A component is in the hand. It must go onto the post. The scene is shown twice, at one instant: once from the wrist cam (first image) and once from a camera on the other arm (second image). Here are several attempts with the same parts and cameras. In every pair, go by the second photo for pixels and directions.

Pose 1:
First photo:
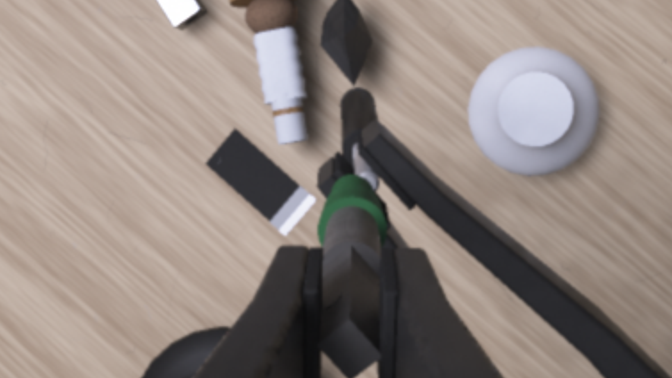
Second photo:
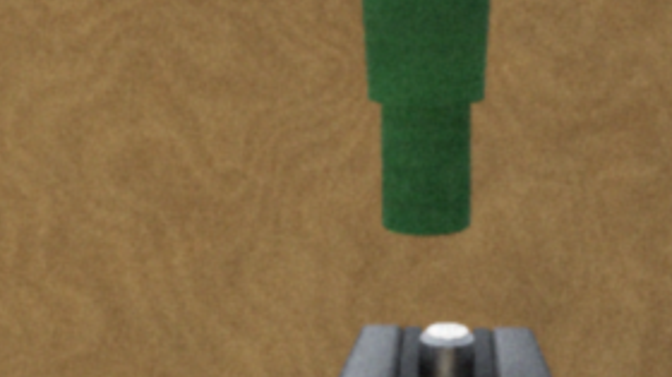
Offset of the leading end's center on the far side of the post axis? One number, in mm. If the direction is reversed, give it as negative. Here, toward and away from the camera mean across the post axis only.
2.9
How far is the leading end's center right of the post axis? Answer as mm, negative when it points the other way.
-2.7
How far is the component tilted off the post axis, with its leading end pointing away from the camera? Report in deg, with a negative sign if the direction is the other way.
-1
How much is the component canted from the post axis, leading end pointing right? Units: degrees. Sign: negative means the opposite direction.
1
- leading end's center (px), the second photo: (426, 226)
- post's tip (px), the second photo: (447, 330)
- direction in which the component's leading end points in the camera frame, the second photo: [0.00, 0.97, 0.23]

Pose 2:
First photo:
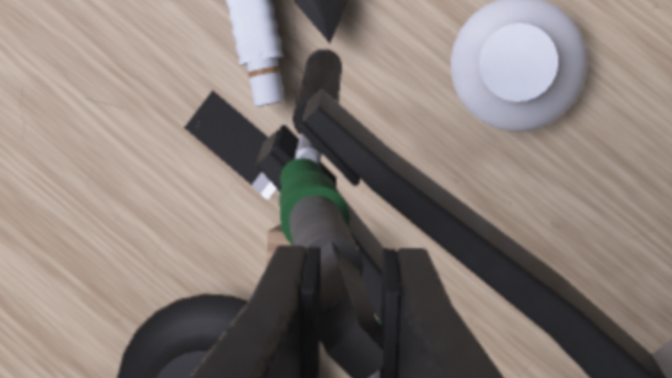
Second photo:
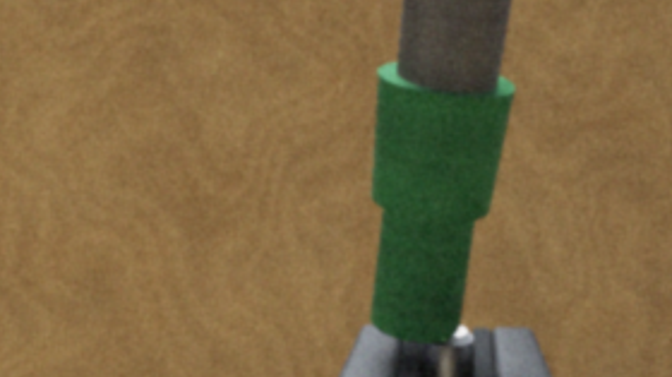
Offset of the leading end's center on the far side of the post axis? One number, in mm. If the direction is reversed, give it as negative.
-1.9
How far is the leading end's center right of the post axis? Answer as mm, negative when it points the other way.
-3.8
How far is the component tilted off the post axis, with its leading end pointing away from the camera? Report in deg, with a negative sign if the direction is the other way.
6
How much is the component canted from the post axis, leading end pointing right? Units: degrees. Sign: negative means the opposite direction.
-6
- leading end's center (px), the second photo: (414, 324)
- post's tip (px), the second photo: (447, 330)
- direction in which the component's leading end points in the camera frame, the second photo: [-0.13, 0.93, 0.34]

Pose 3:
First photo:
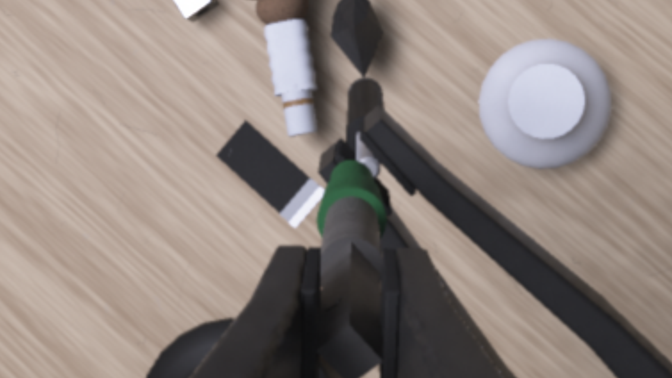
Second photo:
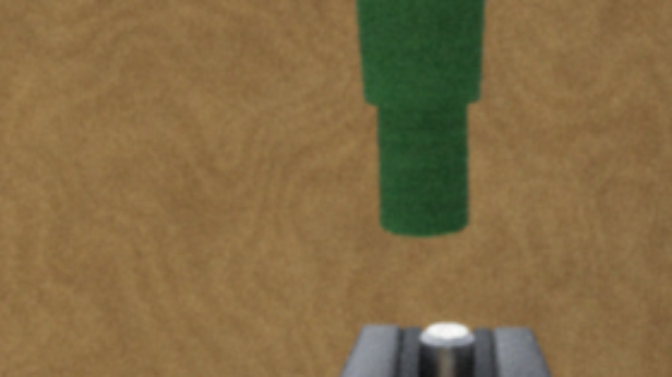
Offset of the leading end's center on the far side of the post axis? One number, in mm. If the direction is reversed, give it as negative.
2.9
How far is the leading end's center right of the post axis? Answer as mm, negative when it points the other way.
-2.9
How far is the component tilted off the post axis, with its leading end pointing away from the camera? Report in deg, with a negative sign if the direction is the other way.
2
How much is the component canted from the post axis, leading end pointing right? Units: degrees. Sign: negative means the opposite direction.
2
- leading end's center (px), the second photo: (424, 225)
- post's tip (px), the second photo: (447, 330)
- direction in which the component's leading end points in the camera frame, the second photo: [0.01, 0.96, 0.28]
